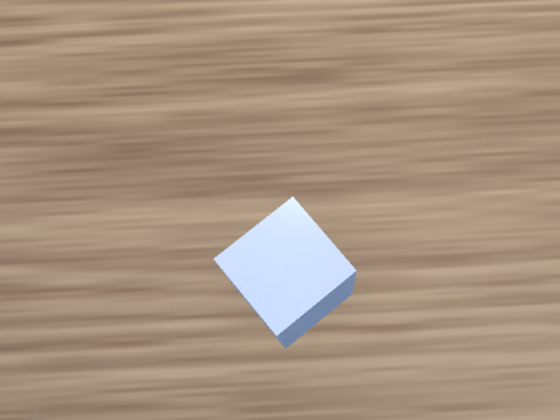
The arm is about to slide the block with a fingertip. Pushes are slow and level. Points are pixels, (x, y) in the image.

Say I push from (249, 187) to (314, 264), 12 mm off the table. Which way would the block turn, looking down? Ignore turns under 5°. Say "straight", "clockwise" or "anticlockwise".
clockwise
